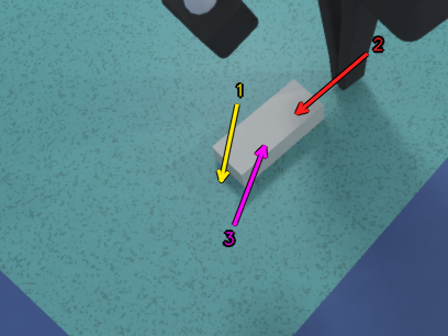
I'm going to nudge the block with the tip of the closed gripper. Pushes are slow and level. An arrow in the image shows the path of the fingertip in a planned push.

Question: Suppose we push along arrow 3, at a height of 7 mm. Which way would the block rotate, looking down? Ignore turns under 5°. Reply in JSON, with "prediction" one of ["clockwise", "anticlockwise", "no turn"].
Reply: {"prediction": "clockwise"}
